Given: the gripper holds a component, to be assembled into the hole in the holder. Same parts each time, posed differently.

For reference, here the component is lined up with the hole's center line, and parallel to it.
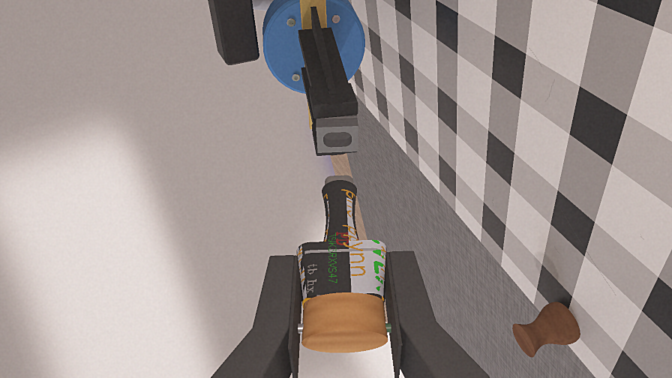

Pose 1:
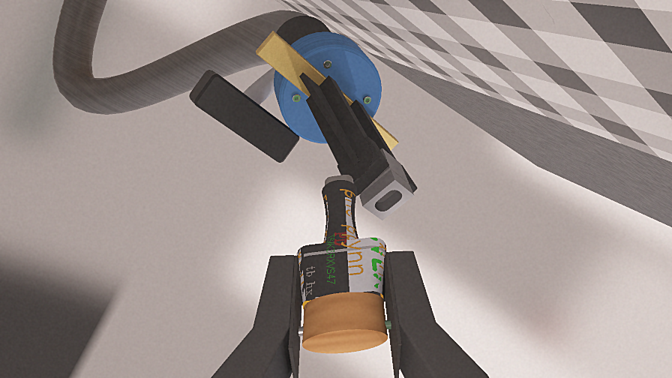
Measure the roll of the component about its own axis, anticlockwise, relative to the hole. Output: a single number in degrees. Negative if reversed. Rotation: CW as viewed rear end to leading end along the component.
-36
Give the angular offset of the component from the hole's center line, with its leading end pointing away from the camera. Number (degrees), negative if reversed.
3
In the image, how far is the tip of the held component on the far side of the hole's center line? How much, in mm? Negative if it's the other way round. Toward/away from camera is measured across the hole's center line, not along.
-20.6
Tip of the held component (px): (339, 181)
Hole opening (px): (388, 200)
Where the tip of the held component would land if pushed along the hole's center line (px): (337, 175)

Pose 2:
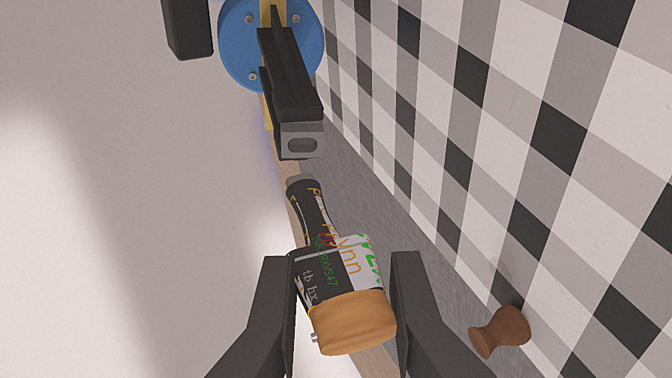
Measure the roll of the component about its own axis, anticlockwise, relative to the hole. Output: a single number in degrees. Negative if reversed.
5
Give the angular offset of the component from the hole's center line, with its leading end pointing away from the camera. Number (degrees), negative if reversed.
-2
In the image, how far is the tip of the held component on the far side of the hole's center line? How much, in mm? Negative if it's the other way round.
-1.4
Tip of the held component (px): (299, 180)
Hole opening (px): (302, 145)
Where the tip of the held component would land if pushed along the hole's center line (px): (296, 143)

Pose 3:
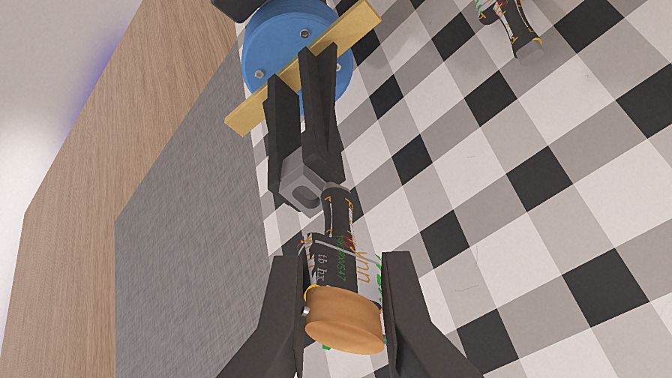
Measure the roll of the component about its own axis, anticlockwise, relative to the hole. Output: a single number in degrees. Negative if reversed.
22
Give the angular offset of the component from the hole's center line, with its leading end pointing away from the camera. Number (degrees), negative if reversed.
4
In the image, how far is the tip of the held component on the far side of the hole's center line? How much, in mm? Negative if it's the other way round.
-3.8
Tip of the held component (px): (336, 190)
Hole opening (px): (306, 197)
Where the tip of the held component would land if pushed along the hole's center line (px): (336, 190)

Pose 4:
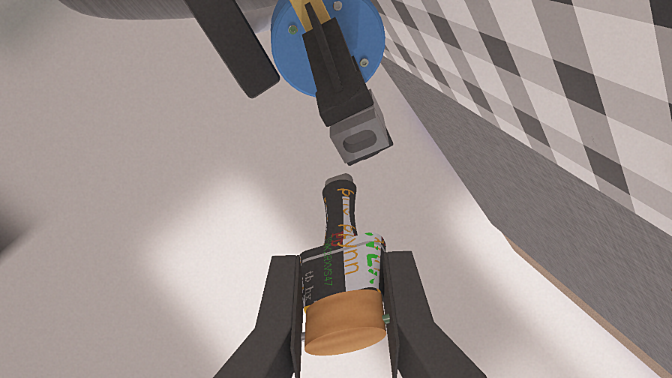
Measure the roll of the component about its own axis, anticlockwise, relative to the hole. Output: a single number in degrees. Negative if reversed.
-5
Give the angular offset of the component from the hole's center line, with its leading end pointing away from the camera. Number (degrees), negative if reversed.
0
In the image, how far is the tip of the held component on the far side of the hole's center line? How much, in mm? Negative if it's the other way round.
16.6
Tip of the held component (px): (339, 181)
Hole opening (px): (359, 141)
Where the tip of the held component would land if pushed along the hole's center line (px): (339, 180)
